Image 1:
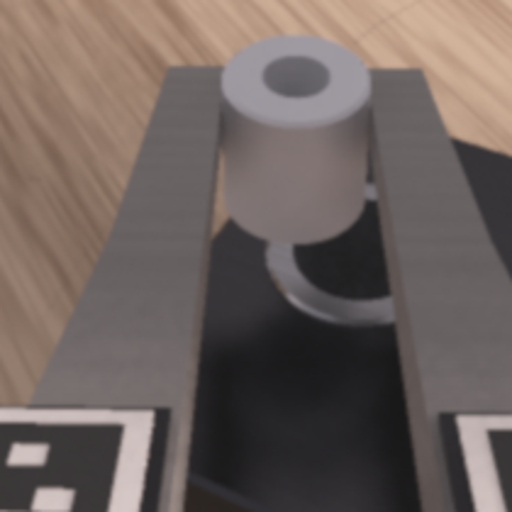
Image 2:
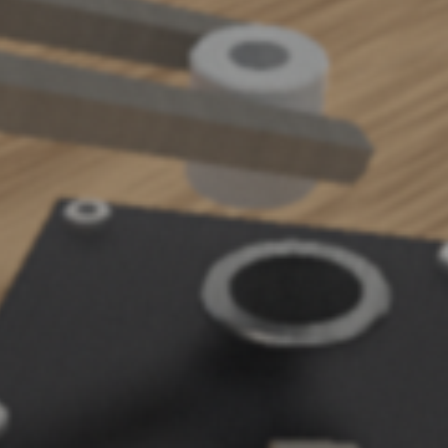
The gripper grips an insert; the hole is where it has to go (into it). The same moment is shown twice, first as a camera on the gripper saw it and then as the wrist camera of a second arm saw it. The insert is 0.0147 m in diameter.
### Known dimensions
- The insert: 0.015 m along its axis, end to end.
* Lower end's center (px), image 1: [294, 193]
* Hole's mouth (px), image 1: [361, 247]
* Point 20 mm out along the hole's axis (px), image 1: [359, 107]
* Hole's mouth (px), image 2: [295, 288]
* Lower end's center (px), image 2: [251, 174]
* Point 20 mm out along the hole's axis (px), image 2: [300, 131]
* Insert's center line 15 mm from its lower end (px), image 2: [259, 56]
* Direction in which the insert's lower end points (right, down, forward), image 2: [0.04, 0.83, 0.56]
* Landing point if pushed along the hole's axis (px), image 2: [249, 260]
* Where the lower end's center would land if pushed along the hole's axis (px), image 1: [298, 271]

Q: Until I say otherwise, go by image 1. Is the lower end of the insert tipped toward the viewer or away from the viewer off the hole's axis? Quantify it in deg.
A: Toward, 2°

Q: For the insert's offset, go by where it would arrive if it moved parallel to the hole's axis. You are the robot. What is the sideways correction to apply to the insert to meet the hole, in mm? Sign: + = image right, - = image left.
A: +6.9 mm

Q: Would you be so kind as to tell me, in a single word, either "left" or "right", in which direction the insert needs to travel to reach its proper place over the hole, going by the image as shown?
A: right

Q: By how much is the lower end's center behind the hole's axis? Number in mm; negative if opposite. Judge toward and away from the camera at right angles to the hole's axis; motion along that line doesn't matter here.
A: -3.2

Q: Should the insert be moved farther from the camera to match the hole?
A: Yes
